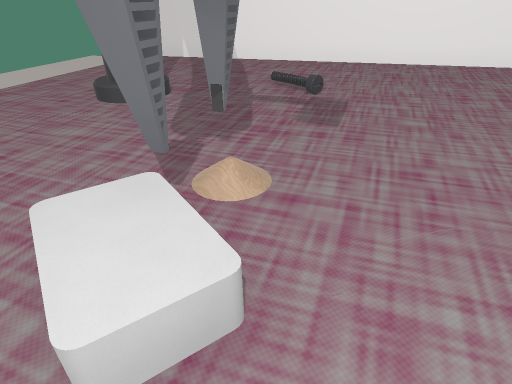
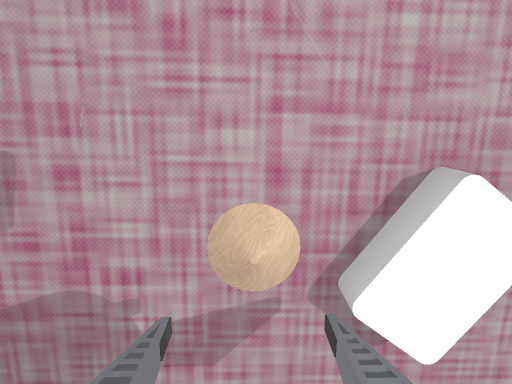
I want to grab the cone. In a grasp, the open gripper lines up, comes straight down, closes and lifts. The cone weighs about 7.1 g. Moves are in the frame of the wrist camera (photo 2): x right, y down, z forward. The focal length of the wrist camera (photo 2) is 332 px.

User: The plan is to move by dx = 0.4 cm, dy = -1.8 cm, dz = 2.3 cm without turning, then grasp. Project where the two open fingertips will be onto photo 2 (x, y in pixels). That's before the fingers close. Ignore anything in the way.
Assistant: (189, 275) and (323, 272)

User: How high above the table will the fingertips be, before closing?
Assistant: 0.6 cm

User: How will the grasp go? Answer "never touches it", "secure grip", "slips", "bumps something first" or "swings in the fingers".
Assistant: slips
